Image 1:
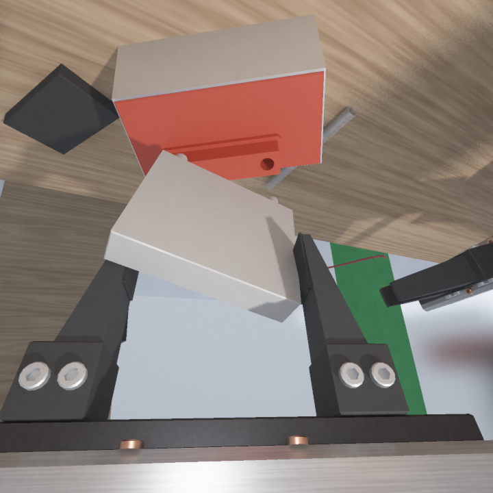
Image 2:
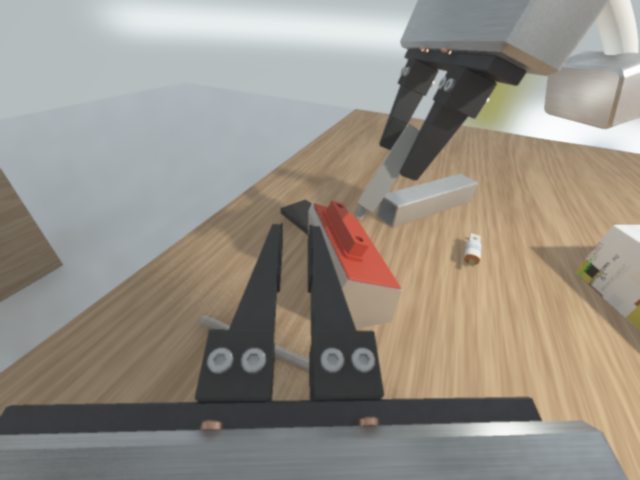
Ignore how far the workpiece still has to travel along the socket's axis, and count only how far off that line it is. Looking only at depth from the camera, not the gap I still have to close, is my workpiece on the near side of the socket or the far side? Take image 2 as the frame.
It's on the near side.
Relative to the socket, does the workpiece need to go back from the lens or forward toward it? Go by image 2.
Back from the lens, 2.6 mm.
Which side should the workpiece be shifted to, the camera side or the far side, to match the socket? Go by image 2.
The far side, 2.6 mm.
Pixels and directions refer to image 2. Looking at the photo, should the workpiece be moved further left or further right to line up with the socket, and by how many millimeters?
Further left, 3.7 mm
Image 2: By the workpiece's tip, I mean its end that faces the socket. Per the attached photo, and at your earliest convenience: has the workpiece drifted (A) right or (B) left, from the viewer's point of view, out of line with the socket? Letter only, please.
A
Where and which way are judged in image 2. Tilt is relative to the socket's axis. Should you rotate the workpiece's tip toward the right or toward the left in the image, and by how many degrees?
Toward the right, 3°
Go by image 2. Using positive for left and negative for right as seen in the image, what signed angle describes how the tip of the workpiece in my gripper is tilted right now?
3°
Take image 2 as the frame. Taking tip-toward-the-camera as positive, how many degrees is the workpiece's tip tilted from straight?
6 degrees
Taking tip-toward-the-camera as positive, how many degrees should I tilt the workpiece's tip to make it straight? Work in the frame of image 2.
-6 degrees
